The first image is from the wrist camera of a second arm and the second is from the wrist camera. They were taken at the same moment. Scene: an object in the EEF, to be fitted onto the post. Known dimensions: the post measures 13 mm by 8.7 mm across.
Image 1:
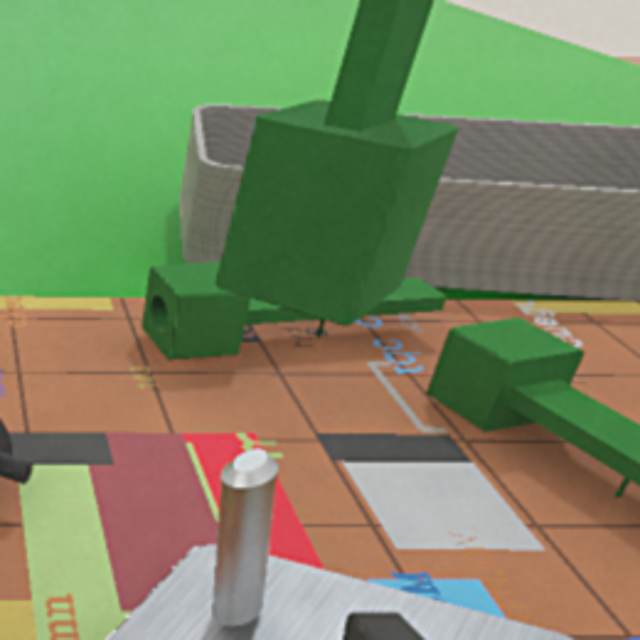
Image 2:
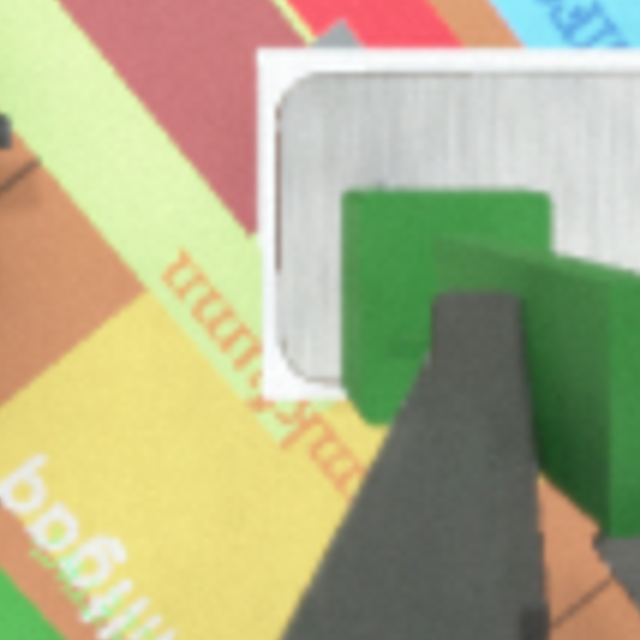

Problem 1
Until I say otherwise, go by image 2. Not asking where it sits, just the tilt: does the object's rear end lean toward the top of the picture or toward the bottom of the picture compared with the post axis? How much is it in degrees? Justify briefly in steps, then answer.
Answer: Leading end at x=425, y=292
50 mm back along its center line: x=511, y=337
If it were straight, that would be at x=413, y=379
The difference has a component of 40.5 px toward the top of the picture
At about 11.25 px/mm, that's 40.5 / 11.25 = 3.6 mm
Its rear end leans asin(3.6 / 50) = 4° that way, so its leading end points toward the bottom of the picture
Final answer: Up, 4°
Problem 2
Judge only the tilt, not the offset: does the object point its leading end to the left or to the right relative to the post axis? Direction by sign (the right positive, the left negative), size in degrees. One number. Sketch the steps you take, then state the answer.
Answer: Leading end at x=425, y=292
50 mm back along its center line: x=511, y=337
If it were straight, that would be at x=413, y=379
The difference has a component of 97.6 px to the right
At about 11.45 px/mm, that's 97.6 / 11.45 = 8.5 mm
Its rear end leans asin(8.5 / 50) = 10° that way, so its leading end points to the left
Final answer: -10
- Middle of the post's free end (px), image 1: x=250, y=460
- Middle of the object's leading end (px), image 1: x=309, y=286
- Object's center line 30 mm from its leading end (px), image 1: x=380, y=57
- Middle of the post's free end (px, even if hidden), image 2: x=377, y=243
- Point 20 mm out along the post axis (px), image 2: x=369, y=262
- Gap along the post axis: 31.3 mm
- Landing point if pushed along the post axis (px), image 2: x=430, y=258
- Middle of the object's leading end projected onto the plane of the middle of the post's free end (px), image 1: x=287, y=474
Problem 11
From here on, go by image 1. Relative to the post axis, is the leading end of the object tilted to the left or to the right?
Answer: Left
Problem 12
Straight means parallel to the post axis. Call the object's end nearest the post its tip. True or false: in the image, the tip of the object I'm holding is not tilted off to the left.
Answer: False
